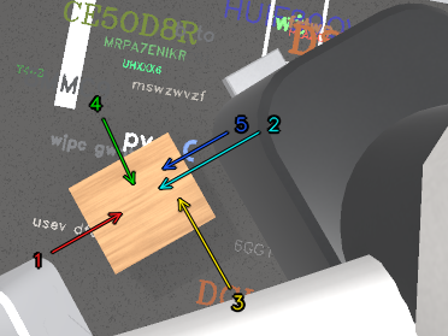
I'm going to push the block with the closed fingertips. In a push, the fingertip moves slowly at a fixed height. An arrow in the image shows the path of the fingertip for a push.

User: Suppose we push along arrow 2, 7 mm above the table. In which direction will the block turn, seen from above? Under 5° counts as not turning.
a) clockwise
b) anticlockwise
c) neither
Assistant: c
